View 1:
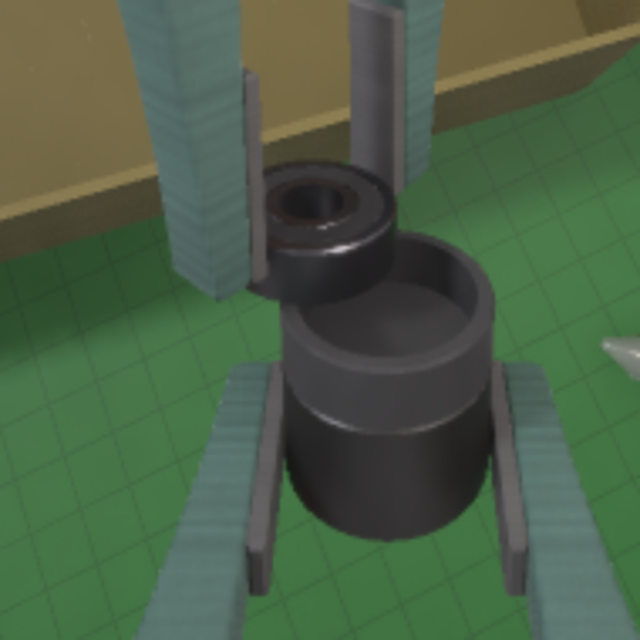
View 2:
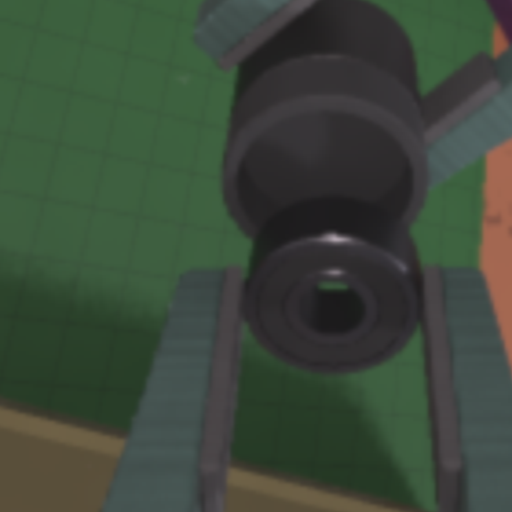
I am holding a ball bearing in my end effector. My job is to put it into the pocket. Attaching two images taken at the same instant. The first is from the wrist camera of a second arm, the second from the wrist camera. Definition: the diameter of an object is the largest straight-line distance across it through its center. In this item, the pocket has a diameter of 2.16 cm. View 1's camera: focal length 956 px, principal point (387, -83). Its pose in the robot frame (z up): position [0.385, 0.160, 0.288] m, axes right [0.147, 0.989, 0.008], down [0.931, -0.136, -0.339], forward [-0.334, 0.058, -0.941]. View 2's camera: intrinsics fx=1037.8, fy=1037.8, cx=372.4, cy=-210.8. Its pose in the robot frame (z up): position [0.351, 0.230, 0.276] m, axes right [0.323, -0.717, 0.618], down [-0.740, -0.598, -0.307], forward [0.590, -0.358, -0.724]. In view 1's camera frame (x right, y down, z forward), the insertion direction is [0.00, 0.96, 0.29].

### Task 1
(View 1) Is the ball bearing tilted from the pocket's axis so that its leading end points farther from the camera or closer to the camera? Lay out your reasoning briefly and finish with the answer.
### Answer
Leading end at (311, 250)
10 mm back along its center line: (311, 178)
If it were straight, that would be at (309, 180)
The difference has a component of 1.5 px farther from the camera
At about 4.49 px/mm, that's 1.5 / 4.49 = 0.3 mm
Its tail end leans asin(0.3 / 10) = 2° that way, so its leading end points closer to the camera
Answer: closer
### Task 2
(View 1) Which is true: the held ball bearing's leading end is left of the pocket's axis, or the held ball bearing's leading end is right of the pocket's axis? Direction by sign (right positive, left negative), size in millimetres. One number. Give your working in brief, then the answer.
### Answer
Leading end at (311, 250), pocket at (387, 291)
Gap along the axis ≈ 0.6 mm
Pushed straight in, it lands at (311, 254)
Its miss has a component of 75.5 px left
Scale that way ≈ 8.21 px/mm
Offset = 75.5 / 8.21 = 9.2 mm
Answer: -9.2
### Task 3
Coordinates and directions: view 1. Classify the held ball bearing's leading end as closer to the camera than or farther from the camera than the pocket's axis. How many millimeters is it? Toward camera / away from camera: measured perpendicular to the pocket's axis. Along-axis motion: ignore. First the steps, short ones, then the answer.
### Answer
View 1: leading end at (311, 250), pocket at (387, 291)
View 2: leading end at (334, 264), pocket at (325, 184)
Let g be the gap along the axis, d the offset away from view 1's camera, and s the offset to the right in view 1
s ≈ -9.2 mm
In view 1 it looks 4.8 mm out along the axis: 0.79 g + 0.62 d + 0.03 s = 4.8
In view 2 it looks 1.4 mm across the axis (right is positive): -0.7 d - 0.71 s = 1.4
Solving: g = 0.7 mm, d = 7.3 mm
Answer: 7.3 mm farther
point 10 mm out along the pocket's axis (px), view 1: (387, 218)
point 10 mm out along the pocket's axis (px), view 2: (323, 246)
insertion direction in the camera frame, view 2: [-0.03, -0.34, 0.94]
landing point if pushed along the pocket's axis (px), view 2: (334, 260)
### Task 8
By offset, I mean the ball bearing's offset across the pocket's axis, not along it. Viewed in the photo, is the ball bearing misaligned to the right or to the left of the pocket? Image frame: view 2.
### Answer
Right
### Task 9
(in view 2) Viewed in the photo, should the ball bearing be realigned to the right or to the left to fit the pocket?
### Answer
Left
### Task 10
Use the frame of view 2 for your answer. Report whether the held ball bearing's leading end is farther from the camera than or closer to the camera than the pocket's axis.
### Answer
farther
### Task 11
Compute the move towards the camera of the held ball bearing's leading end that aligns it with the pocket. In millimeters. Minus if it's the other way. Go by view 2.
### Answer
11.7
